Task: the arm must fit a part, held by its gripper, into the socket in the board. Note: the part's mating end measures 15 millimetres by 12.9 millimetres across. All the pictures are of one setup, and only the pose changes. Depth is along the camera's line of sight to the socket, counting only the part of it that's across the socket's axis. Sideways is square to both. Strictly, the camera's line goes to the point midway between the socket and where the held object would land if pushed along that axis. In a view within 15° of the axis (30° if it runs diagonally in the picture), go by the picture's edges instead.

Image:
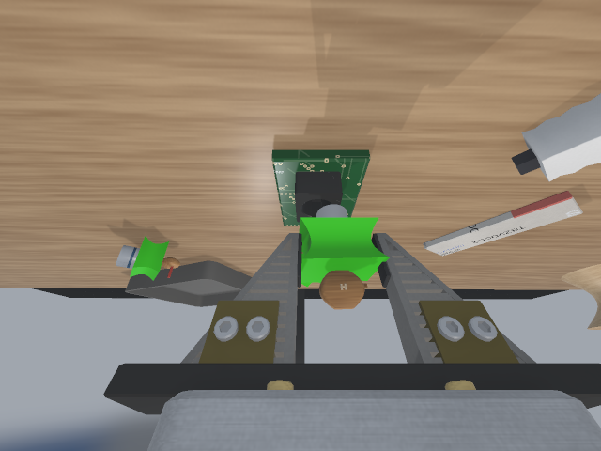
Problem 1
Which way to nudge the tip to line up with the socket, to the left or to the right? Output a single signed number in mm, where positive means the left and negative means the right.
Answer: +5.9
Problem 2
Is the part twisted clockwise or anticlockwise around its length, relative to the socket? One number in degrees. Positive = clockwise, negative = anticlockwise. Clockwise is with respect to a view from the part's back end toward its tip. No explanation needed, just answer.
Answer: +5
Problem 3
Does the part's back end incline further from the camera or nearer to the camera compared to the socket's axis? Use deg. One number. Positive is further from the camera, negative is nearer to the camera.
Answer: -2
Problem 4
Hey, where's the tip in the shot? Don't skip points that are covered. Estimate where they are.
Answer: (331, 213)
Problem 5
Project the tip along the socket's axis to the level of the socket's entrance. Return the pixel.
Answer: (330, 205)

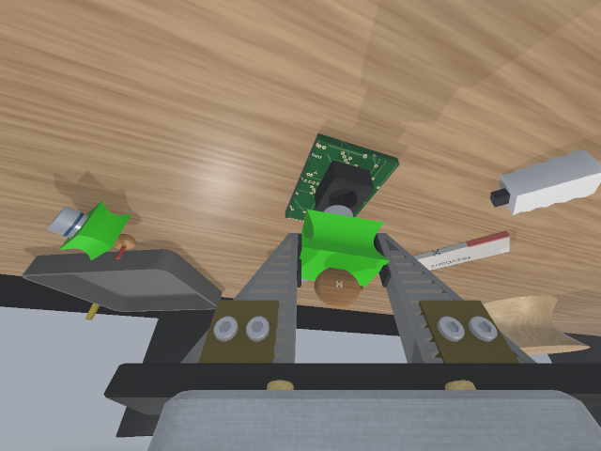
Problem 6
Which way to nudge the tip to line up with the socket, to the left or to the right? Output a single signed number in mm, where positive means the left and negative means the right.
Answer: -3.0
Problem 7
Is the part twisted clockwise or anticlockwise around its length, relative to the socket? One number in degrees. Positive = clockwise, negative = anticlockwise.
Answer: -10
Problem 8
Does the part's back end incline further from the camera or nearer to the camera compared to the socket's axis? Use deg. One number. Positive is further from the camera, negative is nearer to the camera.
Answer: -2
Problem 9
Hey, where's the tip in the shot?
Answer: (337, 214)
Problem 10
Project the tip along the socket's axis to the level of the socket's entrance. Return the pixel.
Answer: (335, 197)

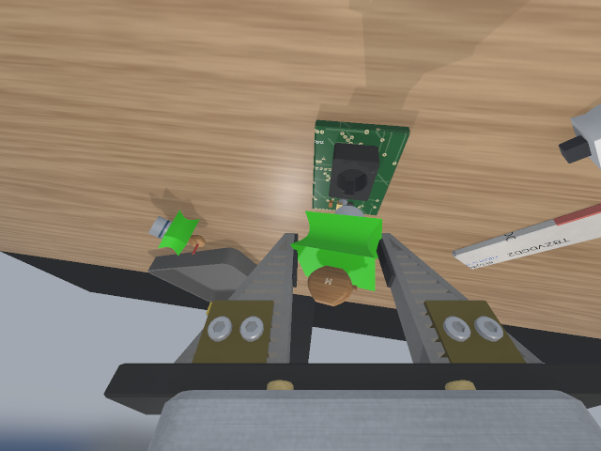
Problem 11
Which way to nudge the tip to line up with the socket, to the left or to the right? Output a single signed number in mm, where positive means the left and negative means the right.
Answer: -0.2
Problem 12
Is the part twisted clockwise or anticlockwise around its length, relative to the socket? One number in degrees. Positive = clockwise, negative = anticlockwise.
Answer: -14
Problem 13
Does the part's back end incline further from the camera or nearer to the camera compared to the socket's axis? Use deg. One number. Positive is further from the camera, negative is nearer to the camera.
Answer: -2
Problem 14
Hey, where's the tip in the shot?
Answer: (350, 215)
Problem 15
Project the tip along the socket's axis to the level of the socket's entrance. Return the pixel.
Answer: (351, 187)

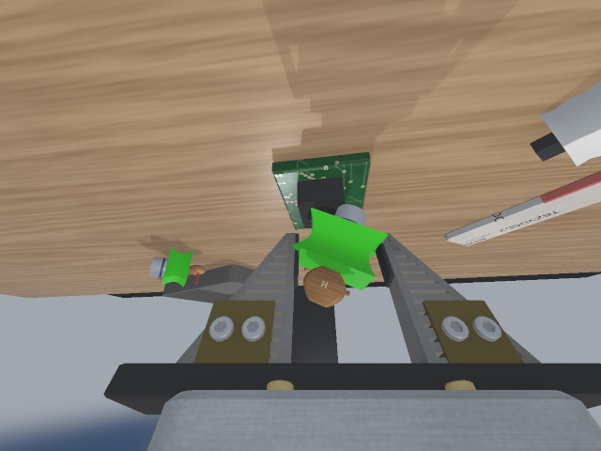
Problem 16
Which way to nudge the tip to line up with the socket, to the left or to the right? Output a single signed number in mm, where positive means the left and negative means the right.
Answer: +12.9
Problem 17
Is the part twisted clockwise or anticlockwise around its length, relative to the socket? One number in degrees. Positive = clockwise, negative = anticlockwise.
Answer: +5
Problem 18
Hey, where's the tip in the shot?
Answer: (352, 213)
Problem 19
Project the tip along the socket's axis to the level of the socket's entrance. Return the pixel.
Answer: (351, 207)

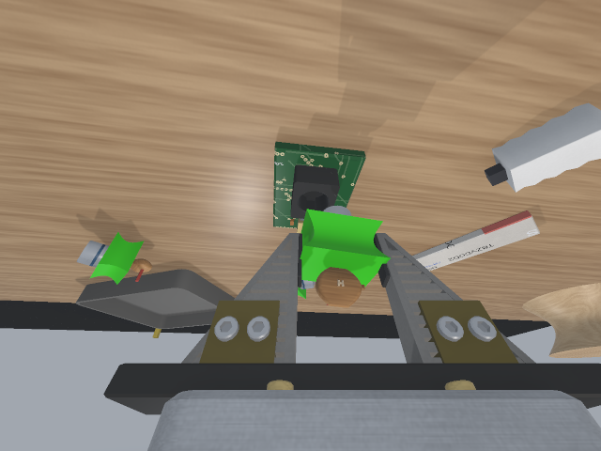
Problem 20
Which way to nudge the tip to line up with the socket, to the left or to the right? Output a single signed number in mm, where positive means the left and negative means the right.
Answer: +9.7
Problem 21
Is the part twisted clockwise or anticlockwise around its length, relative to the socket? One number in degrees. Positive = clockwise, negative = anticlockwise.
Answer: +2
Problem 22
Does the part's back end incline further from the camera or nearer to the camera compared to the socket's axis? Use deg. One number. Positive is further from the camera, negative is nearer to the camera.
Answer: -2
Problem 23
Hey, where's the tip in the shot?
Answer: (336, 215)
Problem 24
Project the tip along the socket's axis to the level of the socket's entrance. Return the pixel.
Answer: (334, 201)

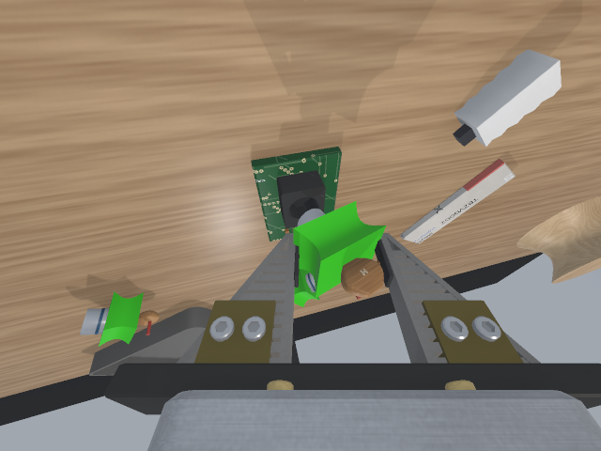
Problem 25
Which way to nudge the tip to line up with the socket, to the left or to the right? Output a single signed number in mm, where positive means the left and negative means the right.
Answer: +0.7
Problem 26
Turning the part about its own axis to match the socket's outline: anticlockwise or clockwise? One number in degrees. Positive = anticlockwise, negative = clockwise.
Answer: +5
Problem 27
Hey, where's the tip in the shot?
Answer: (309, 220)
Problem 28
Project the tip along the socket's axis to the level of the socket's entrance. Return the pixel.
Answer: (304, 205)

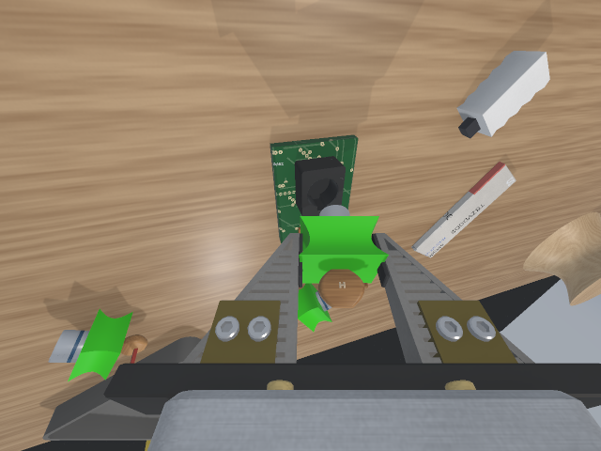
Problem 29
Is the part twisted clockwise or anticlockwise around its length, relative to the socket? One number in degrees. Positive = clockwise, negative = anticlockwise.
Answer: -2
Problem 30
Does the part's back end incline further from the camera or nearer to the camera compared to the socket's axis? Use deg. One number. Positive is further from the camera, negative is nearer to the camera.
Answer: +5
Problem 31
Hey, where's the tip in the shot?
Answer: (334, 214)
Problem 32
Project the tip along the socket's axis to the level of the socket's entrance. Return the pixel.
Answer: (326, 202)

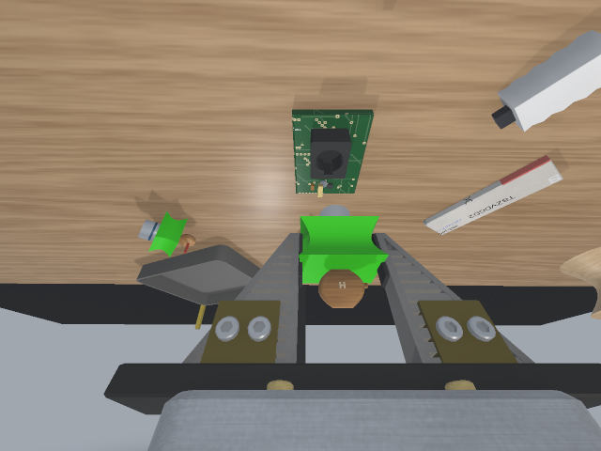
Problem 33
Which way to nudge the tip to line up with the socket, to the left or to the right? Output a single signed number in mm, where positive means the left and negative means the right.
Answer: 0.0
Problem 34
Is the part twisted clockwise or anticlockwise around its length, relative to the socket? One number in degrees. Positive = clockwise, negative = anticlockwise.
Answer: 0
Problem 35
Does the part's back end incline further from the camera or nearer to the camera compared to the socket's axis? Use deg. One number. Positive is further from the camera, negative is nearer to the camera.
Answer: 0
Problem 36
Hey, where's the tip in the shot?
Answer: (334, 214)
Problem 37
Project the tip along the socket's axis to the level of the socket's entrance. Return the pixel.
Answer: (329, 161)
